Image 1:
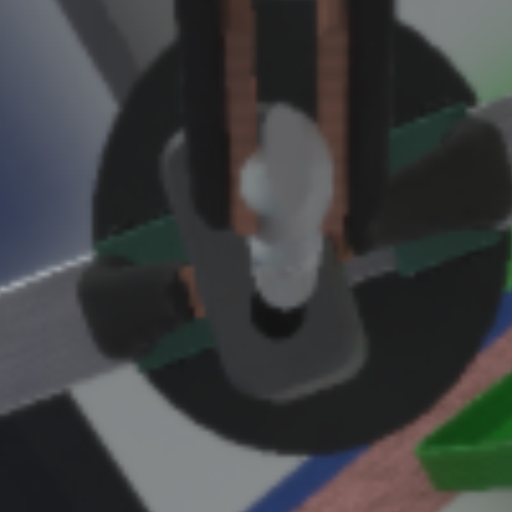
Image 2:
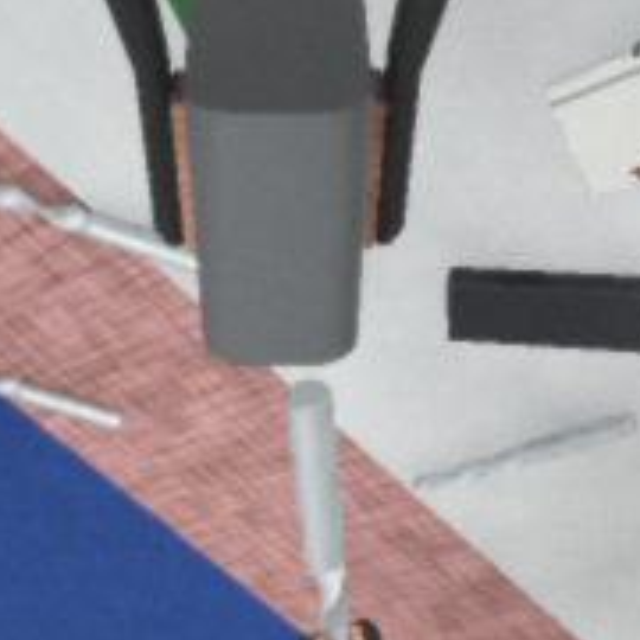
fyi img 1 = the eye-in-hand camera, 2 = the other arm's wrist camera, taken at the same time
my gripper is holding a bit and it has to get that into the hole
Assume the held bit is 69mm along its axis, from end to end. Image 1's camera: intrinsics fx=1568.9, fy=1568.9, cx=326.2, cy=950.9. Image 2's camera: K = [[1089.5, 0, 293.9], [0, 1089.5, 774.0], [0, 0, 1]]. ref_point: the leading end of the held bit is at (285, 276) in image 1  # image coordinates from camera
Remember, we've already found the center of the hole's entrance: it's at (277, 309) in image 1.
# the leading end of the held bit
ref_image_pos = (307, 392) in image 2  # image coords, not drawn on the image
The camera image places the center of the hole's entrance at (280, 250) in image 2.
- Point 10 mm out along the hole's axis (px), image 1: (268, 302)
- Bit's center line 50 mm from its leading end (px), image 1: (286, 205)
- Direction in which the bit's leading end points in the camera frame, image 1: [-0.03, -0.31, 0.95]
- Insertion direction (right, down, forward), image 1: [0.08, -0.31, 0.95]
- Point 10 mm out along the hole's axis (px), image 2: (281, 328)
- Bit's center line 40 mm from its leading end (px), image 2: (328, 597)
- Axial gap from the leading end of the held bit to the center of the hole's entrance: 18.5 mm
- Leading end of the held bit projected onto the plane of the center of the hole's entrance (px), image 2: (309, 254)
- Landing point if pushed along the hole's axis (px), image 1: (301, 292)

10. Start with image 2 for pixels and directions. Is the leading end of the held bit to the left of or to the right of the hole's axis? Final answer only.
Right

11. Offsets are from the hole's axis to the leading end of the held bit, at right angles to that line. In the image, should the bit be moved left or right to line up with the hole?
Left

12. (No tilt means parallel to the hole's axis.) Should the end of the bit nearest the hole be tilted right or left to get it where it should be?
right

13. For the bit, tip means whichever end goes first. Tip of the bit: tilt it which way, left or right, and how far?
6° to the right

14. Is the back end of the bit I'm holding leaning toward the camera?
No.

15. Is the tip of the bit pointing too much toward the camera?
Yes
